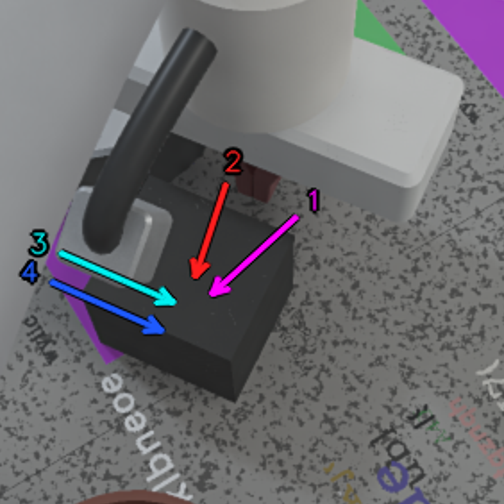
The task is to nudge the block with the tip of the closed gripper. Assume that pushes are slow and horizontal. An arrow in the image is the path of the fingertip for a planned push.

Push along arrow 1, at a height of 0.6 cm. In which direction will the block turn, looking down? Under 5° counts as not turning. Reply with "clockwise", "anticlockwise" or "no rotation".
no rotation
